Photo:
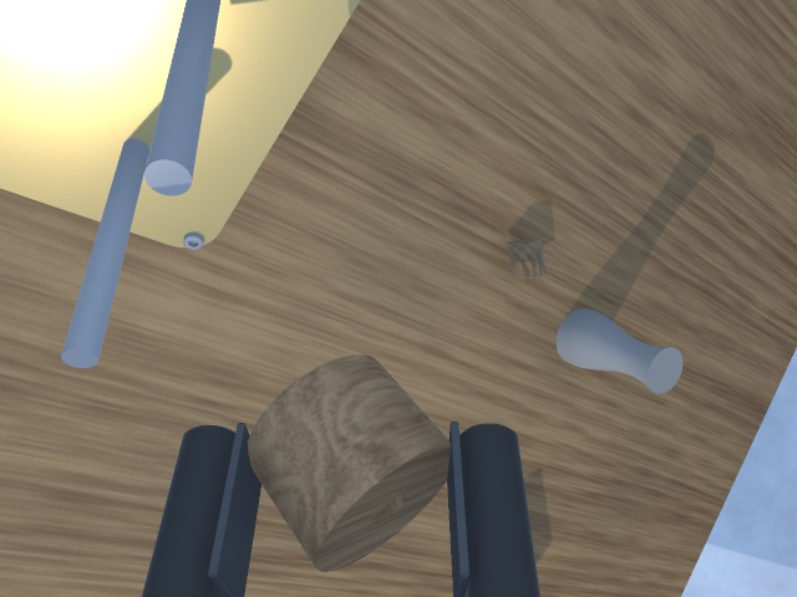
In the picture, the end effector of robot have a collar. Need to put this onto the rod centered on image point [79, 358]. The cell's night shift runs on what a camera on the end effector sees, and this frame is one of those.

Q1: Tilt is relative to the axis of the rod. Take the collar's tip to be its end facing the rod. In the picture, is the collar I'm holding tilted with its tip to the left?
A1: Yes
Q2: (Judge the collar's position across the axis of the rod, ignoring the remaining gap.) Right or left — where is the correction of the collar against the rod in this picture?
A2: Left
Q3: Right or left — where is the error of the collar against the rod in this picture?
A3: Right
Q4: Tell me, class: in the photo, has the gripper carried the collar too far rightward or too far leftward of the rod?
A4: It has carried it too far rightward.
